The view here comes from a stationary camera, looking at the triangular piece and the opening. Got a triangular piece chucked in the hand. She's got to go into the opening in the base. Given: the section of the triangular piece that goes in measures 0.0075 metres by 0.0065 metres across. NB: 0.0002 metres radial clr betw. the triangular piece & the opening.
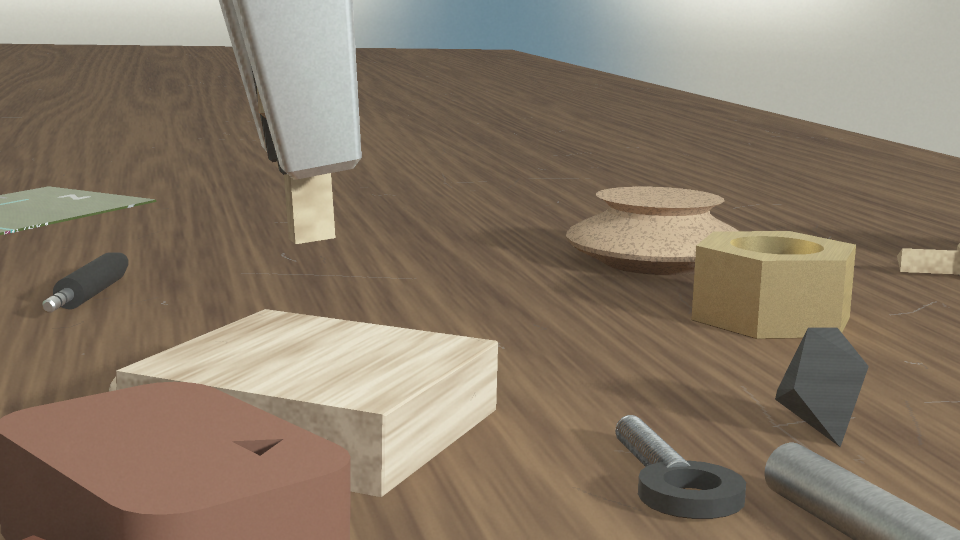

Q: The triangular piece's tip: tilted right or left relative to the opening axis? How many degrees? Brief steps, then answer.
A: Tip at [306, 240]
10 mm back along its center line: [301, 172]
If it were straight, that would be at [306, 173]
The difference has a component of 4.7 px left
At about 6.87 px/mm, that's 4.7 / 6.87 = 0.7 mm
Its top leans asin(0.7 / 10) = 4° that way, so its tip points right
Answer: 4° right
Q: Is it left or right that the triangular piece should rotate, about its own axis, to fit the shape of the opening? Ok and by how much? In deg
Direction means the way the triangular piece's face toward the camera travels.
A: 26° right
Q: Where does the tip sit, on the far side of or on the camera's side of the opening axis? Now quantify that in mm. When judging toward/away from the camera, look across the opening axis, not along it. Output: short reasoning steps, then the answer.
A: Tip at [306, 240], opening at [258, 445]
Gap along the axis ≈ 32.3 mm
Pushed straight in, it lands at [306, 447]
Its miss has a component of 3.4 px towards the camera
Scale that way ≈ 2.26 px/mm
Offset = 3.4 / 2.26 = 1.5 mm
Answer: 1.5 mm to the camera's side
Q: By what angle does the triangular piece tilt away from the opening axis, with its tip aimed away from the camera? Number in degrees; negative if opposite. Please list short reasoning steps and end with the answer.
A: If it were straight, the triangular piece would be seen about 79° from end-on
It's seen about 84° from end-on
Its top leans 84 - 79 = 5° away from the camera, so its tip points towards the camera
Answer: -5
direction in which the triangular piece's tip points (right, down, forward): [0.05, 0.99, 0.14]
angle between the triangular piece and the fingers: 9°
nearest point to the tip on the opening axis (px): [256, 238]
